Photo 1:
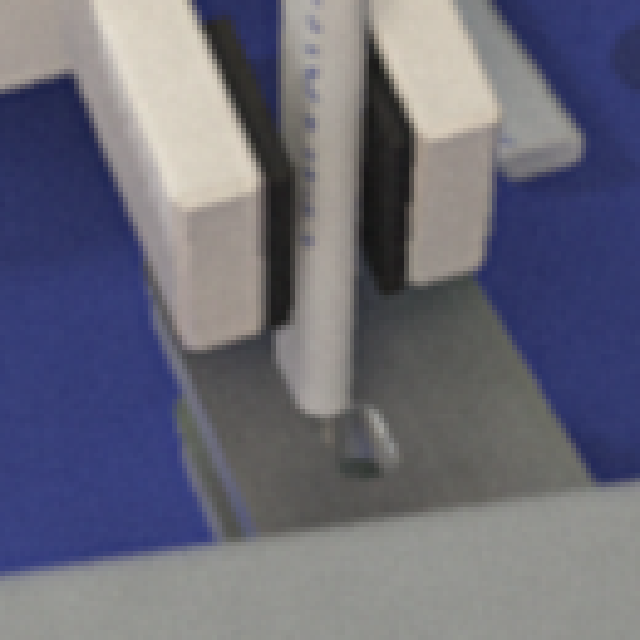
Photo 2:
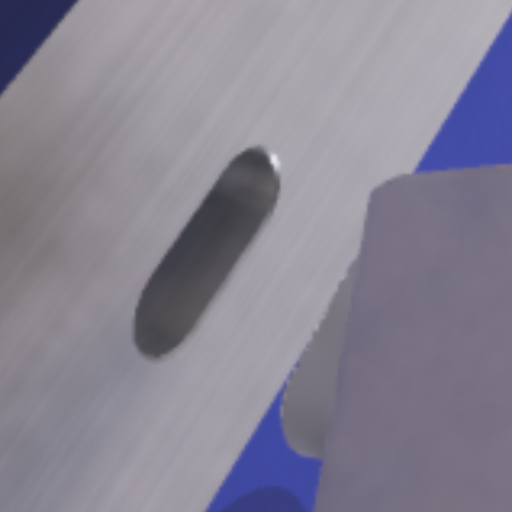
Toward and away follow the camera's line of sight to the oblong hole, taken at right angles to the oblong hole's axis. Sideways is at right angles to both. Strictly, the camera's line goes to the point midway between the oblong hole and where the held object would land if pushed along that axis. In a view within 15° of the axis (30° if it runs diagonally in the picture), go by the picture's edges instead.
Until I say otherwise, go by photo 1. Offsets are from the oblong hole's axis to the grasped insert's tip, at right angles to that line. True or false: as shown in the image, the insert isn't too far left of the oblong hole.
False
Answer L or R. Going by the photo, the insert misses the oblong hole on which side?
L
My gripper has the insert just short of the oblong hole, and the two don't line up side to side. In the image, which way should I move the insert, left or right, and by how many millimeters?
Right, 2.9 mm
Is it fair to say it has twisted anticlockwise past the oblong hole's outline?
Yes
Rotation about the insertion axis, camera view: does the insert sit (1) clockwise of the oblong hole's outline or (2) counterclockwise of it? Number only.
2
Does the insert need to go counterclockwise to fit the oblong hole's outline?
No
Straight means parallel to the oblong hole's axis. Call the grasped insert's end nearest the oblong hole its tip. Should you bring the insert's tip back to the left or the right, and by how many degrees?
The right, 9°
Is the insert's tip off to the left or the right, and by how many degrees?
The left, 9°
